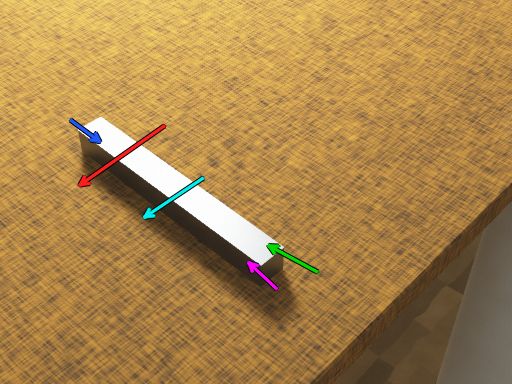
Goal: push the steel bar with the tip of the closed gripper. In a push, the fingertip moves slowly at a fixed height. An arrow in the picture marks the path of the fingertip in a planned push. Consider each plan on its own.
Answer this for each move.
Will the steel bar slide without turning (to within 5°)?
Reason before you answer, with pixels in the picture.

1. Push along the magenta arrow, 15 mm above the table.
Center of mass: (174, 195)
Path: (276, 288) to (249, 262)
The line of the push goes through the center of mass.
That leaves almost no lever to turn it.
Answer: Yes.

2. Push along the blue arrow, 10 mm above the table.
Center of mass: (174, 195)
Path: (71, 120) to (99, 141)
The line of the push goes through the center of mass.
That leaves almost no lever to turn it.
Answer: Yes.
